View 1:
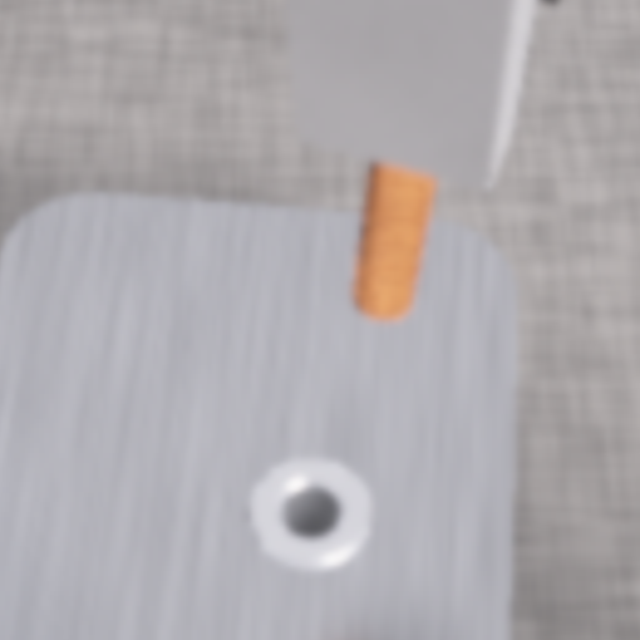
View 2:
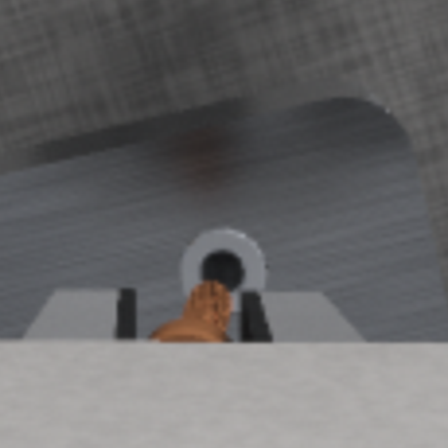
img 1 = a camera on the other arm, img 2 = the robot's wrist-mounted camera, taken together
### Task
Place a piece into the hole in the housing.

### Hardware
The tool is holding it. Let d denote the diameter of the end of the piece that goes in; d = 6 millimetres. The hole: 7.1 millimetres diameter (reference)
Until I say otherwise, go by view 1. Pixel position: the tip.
(382, 298)
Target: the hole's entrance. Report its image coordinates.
(311, 509)
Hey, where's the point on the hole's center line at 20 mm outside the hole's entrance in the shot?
(316, 407)
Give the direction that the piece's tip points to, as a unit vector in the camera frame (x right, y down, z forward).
[-0.08, 0.50, 0.86]
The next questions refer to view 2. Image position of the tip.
(210, 303)
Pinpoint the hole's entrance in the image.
(222, 273)
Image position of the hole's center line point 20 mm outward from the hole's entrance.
(223, 307)
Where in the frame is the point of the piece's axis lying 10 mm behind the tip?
(204, 322)
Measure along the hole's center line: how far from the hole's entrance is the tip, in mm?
37.5 mm
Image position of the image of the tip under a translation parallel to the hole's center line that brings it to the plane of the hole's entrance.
(209, 239)
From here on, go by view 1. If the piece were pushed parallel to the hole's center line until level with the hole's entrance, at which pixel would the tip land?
(361, 508)
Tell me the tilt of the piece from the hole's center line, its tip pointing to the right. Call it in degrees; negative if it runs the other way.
-3
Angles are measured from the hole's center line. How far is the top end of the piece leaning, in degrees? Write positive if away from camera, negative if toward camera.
+4°
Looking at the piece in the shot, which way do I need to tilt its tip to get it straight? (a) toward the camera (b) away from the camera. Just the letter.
b
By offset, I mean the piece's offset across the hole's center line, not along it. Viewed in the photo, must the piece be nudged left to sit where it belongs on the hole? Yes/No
Yes
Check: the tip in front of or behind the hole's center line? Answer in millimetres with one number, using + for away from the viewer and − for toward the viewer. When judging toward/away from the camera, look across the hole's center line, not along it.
0.7
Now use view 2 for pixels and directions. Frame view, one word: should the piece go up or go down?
down
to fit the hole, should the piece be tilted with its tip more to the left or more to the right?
left
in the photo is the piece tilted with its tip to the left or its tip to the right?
right
